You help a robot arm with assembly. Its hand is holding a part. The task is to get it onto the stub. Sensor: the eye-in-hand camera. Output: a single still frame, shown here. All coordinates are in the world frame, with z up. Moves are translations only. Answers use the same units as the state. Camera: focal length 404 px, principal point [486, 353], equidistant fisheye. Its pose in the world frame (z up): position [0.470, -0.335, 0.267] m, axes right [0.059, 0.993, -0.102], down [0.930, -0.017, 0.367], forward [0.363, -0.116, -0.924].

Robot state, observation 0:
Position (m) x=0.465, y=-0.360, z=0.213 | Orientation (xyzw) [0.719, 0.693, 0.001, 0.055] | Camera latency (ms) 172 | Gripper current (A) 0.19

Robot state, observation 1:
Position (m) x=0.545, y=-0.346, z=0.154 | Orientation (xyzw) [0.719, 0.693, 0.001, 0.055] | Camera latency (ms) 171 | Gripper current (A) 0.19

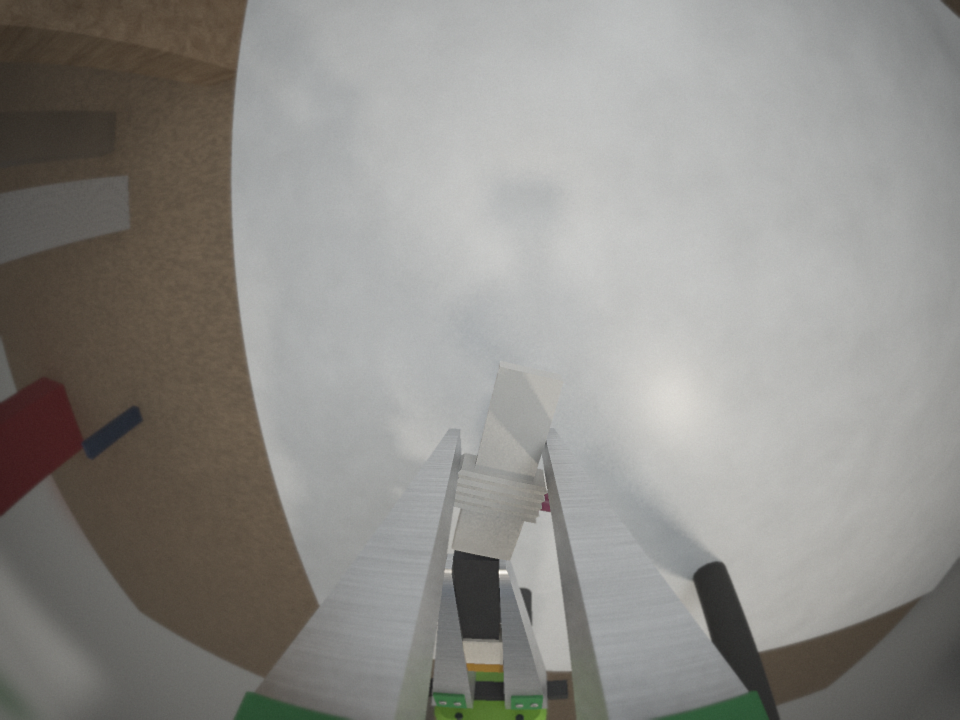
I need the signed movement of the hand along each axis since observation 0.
x=0.080, y=0.014, z=-0.059
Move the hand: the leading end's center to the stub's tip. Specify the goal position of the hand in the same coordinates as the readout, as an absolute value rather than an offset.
x=0.551, y=-0.348, z=0.153
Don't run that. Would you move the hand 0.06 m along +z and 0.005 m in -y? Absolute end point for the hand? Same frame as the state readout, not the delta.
x=0.545, y=-0.351, z=0.214
